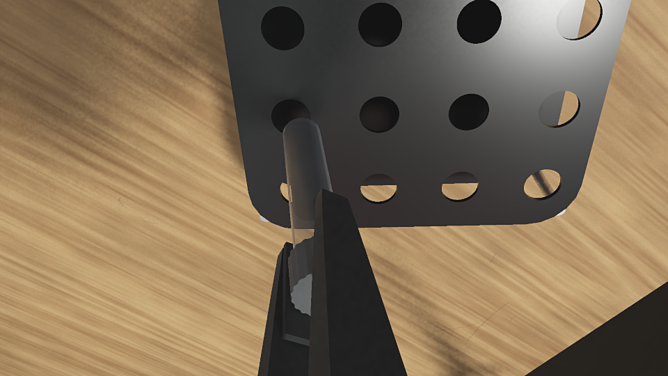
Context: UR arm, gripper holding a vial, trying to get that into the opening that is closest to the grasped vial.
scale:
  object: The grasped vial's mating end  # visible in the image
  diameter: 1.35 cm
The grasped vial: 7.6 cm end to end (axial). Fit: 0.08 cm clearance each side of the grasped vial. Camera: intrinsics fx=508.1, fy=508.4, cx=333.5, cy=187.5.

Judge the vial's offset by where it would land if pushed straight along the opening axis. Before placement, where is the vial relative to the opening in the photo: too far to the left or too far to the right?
It's too far to the right.
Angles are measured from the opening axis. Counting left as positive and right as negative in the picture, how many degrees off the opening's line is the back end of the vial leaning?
-9°
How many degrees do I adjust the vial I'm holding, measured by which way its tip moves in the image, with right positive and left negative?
9°
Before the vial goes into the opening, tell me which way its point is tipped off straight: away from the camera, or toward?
Toward
